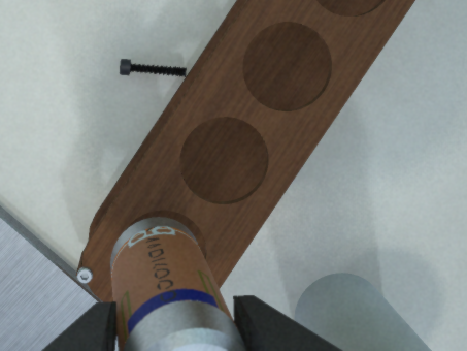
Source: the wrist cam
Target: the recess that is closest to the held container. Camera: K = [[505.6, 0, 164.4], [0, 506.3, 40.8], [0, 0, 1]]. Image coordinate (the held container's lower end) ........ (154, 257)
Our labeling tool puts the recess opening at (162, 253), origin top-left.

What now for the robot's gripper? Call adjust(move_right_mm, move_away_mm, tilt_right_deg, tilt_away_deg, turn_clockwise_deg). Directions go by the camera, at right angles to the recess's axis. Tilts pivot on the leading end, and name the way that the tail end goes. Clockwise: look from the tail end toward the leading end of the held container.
adjust(2.6, 3.6, -7, -1, 0)

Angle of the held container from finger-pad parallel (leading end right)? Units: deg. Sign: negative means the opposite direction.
-7
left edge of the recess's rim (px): (118, 256)
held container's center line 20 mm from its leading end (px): (164, 292)
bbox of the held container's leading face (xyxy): [116, 220, 192, 294]
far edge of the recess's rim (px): (164, 295)
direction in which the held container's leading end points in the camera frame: [-0.16, -0.08, 0.98]
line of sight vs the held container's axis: 29°
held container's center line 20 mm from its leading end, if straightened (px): (156, 292)
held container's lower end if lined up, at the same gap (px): (163, 267)
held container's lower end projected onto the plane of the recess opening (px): (154, 243)
